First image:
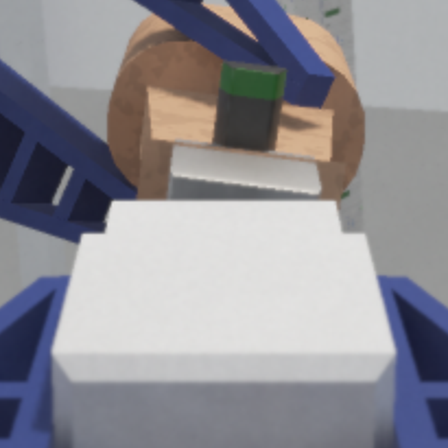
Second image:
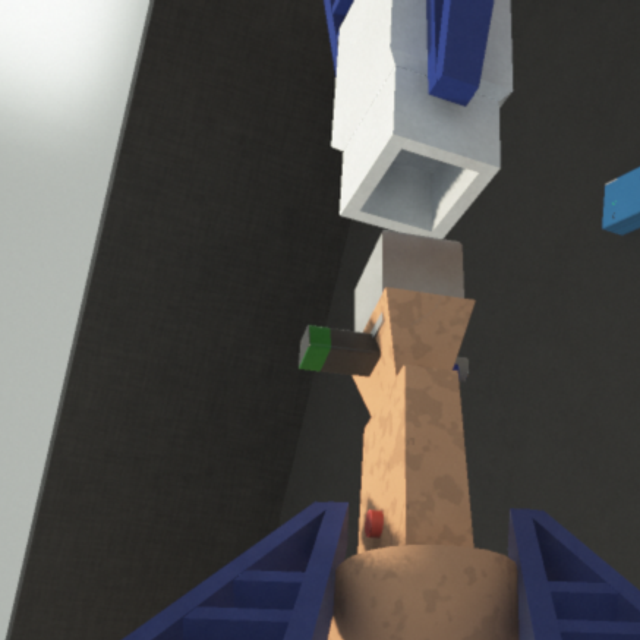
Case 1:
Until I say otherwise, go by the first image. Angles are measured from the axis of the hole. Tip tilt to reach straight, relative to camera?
2° away from the camera.
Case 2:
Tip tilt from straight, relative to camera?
2° toward the camera.
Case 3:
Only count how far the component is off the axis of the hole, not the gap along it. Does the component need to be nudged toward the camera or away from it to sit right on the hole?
Away from it
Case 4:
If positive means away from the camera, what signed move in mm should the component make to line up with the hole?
+1 mm
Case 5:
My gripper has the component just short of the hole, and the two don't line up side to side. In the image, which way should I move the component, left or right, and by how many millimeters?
Left, 1 mm
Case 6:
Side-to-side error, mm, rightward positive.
1 mm
